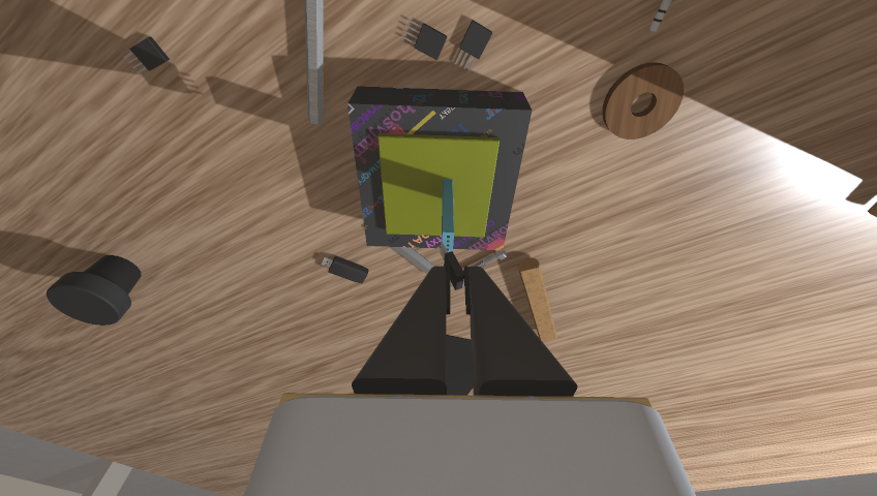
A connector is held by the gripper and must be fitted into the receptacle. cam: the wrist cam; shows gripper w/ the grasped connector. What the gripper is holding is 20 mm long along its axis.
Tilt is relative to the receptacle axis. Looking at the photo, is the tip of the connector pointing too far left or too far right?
It's pointing too far left.
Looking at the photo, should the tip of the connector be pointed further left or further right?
It should be pointed further right.
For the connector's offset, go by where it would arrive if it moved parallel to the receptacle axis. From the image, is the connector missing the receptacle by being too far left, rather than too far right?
Yes
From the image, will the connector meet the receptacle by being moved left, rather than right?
No
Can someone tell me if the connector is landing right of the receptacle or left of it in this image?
It's landing left of it.
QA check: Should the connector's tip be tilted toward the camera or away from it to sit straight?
The tip should be tilted 13.8° away from the camera.
